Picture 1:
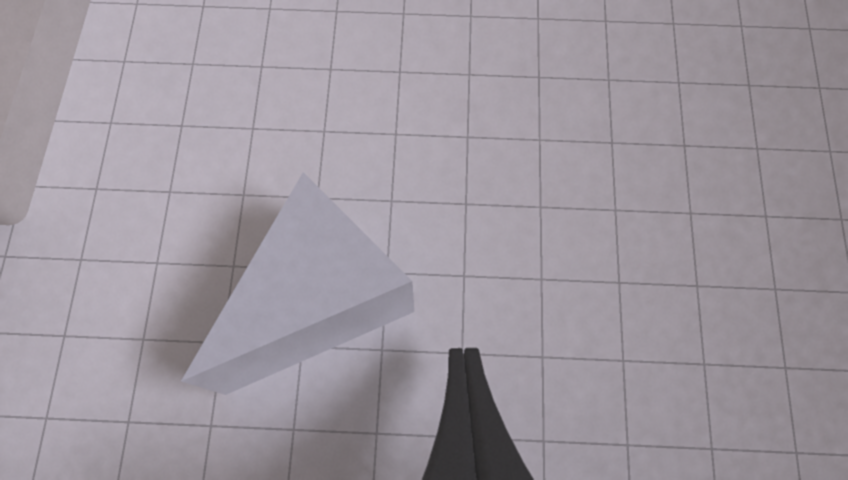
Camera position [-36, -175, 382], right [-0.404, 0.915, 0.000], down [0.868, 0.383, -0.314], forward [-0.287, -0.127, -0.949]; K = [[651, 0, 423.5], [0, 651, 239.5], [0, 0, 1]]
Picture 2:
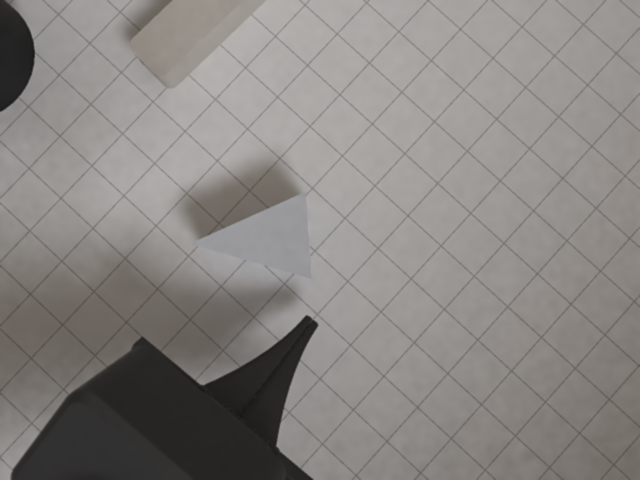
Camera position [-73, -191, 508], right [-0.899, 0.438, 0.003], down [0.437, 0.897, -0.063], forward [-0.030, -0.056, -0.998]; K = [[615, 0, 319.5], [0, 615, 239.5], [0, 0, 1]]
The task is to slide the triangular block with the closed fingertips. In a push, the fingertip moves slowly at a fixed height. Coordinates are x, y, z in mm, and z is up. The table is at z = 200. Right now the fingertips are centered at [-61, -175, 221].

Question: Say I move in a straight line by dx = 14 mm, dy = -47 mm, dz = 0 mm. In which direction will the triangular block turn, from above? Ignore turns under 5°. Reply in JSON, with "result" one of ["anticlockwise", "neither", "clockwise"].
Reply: {"result": "clockwise"}
